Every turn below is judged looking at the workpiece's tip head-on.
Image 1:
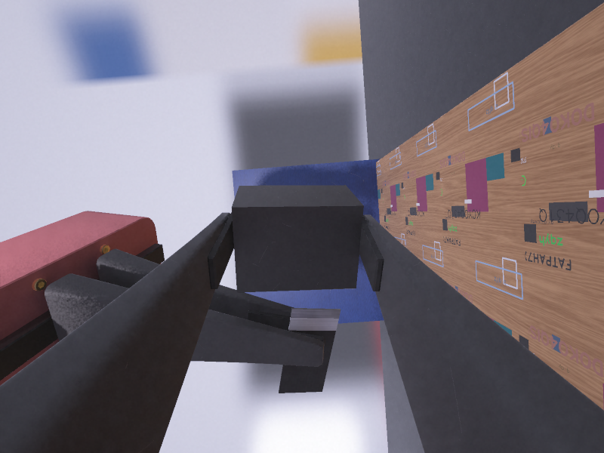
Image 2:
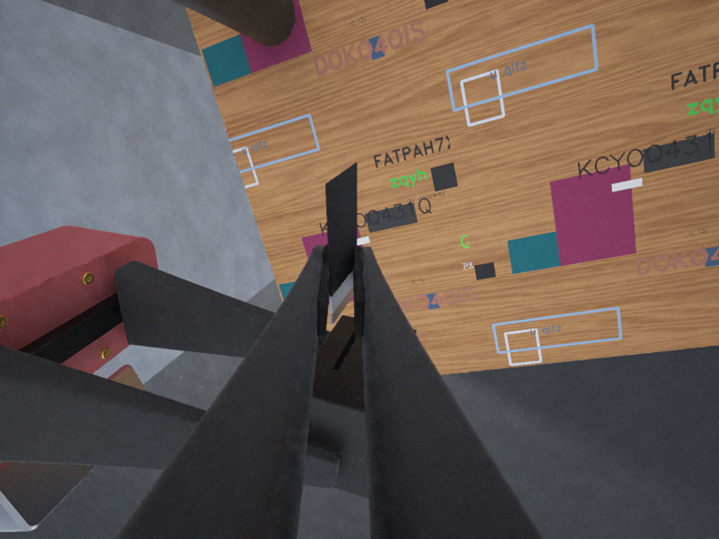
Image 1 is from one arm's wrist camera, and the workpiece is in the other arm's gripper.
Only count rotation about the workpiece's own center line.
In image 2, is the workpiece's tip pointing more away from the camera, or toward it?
away

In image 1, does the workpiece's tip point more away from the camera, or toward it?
toward

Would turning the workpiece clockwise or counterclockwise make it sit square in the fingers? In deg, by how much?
clockwise, 22.9 deg
